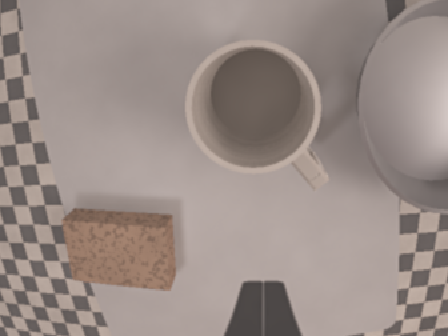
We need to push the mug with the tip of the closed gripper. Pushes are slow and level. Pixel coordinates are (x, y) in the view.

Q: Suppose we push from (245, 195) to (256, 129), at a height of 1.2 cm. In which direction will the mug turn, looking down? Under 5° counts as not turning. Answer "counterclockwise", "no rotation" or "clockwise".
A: no rotation
